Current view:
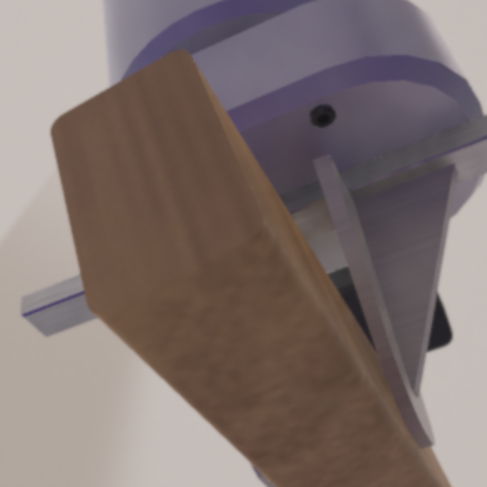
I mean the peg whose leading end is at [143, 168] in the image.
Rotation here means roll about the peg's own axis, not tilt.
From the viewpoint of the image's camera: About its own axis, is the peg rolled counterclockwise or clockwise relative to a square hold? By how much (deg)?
counterclockwise, 8°
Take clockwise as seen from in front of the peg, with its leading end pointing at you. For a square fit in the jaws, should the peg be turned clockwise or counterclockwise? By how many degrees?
clockwise, 8°
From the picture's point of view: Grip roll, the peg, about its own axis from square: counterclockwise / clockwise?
counterclockwise
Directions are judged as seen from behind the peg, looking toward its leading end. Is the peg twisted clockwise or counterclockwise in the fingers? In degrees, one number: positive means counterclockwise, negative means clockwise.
-8
